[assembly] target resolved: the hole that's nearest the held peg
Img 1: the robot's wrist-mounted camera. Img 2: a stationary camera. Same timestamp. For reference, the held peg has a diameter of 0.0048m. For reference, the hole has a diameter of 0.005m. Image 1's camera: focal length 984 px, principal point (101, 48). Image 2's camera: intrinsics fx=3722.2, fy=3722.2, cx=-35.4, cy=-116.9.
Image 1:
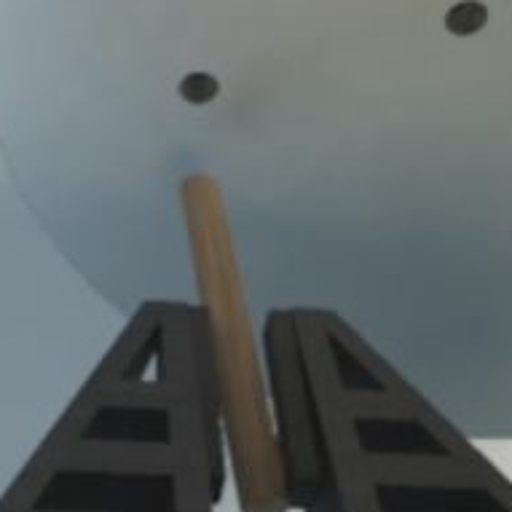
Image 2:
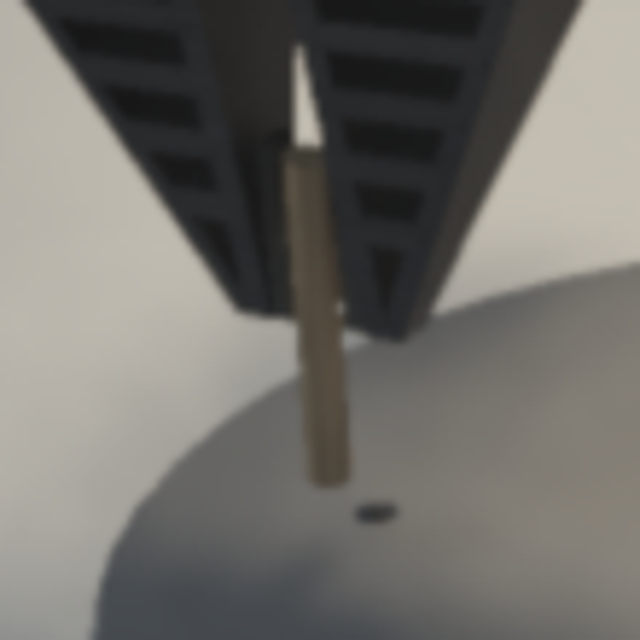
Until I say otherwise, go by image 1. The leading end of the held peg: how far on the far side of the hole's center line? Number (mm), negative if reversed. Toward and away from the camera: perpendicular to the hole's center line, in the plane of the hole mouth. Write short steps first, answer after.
Image 1: tip at (197, 186), hole at (198, 88)
Image 2: tip at (329, 475), hole at (376, 512)
Let g be the gap along the axis, d the offset away from image 1's camera, and s the offset to the right in image 1
s ≈ -1.5 mm
In image 1 it looks 11.8 mm out along the axis: 0.61 g + 0.79 d + 0.01 s = 11.8
In image 2 it looks 4.2 mm out along the axis: 0.89 g - 0.42 d - 0.17 s = 4.2
Solving: g = 8.4 mm, d = 8.5 mm
=> 8.5
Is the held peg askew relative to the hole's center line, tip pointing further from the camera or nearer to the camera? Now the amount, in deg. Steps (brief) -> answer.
If it were straight, the held peg would be seen about 43° from end-on
It's seen about 51° from end-on
Its tail end leans 51 - 43 = 8° further from the camera, so its tip points nearer to the camera
=> nearer, 8°
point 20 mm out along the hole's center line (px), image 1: (212, 202)
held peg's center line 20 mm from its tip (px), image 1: (228, 331)
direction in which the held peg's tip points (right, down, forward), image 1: [-0.09, -0.67, 0.74]
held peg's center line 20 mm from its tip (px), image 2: (318, 313)
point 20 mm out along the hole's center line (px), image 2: (359, 341)
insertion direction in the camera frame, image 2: [0.12, 0.95, 0.29]
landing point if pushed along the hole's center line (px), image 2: (336, 547)
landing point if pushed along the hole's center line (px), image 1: (192, 141)
